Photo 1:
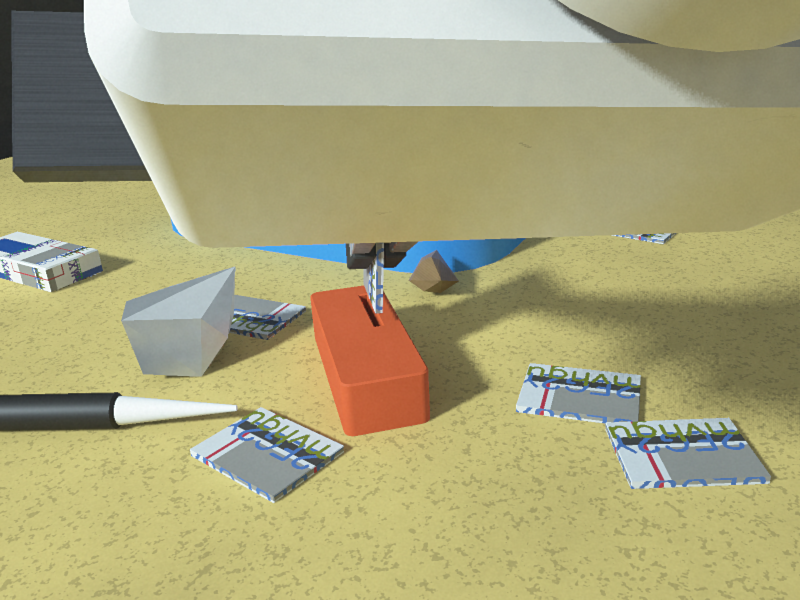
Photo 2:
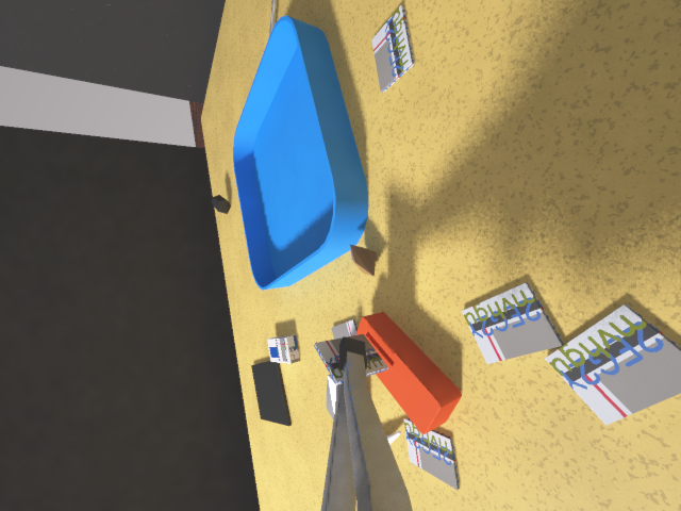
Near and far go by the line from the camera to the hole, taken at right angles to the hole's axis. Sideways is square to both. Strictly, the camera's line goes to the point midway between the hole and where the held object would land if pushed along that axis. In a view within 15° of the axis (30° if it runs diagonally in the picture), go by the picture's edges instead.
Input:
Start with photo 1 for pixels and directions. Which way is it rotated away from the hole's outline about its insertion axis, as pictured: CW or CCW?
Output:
CW
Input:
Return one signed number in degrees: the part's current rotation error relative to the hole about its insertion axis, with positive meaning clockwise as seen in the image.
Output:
2.8
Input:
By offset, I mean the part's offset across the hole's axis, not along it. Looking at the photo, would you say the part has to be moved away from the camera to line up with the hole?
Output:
Yes
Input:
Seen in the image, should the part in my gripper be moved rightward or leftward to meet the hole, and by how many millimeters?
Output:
Leftward, 0.9 mm
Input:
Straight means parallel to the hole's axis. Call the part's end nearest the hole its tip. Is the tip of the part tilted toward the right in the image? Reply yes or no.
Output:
no
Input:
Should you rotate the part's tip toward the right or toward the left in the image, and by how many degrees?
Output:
Toward the right, 4.7°
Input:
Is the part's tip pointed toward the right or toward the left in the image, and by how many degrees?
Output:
Toward the left, 4.7°
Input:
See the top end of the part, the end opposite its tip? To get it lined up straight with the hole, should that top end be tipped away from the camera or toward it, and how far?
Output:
Toward the camera, 1.7 degrees.
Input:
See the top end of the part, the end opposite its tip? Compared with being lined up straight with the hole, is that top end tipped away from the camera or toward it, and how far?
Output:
Away from the camera, 1.7 degrees.
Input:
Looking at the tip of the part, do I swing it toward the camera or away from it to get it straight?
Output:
Away
